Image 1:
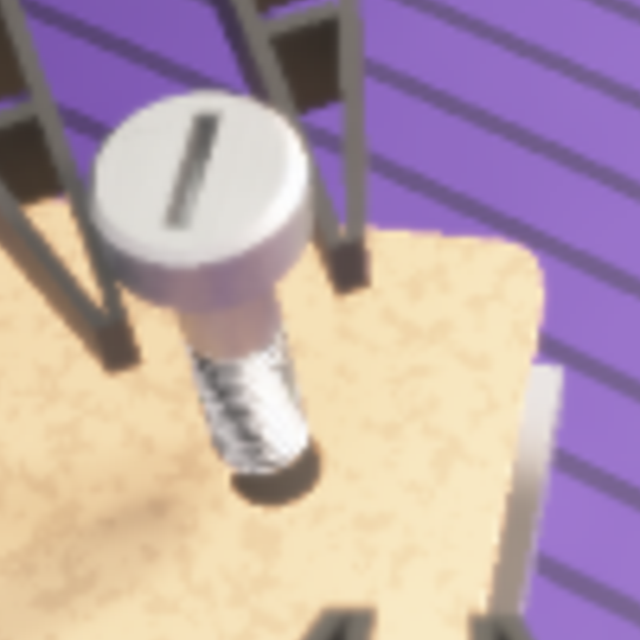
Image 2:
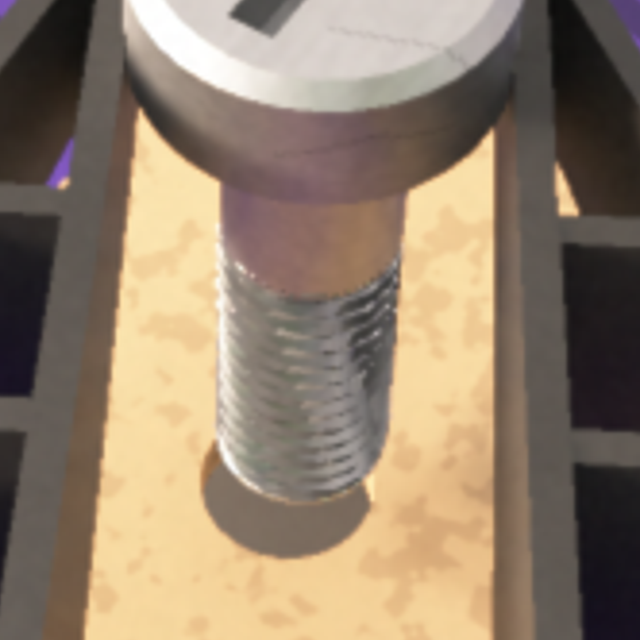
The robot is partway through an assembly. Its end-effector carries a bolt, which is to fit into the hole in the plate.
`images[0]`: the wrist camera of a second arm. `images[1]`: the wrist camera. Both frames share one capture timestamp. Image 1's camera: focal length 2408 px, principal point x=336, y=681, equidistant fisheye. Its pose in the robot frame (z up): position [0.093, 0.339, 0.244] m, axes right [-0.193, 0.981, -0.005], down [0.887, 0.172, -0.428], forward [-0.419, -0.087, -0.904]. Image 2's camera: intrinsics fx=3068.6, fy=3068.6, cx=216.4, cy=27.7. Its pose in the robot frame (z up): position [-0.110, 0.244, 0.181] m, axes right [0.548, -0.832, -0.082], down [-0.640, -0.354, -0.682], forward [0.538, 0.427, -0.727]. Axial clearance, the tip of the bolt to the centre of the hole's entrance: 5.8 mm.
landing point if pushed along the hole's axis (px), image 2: x=298, y=486
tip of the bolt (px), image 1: x=259, y=434
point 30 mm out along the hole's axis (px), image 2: x=302, y=173
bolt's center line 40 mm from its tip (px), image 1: x=197, y=188
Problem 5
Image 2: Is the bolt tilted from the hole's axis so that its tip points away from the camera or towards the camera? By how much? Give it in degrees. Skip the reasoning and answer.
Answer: 0°
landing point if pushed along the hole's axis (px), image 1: x=267, y=464
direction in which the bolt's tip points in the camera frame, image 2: [0.00, 0.64, 0.77]
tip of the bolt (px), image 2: x=301, y=433
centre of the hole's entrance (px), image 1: x=274, y=464
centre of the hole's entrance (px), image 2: x=287, y=482
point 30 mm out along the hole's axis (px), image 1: x=231, y=294
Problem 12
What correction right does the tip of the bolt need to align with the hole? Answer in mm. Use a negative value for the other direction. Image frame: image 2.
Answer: -1
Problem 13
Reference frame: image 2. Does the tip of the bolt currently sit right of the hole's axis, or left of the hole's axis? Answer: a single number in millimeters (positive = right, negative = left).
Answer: 1
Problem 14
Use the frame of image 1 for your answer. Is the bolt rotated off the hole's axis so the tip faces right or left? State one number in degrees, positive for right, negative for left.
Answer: 0
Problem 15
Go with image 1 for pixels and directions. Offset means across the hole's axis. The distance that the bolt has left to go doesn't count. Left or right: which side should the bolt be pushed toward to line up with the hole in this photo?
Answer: right
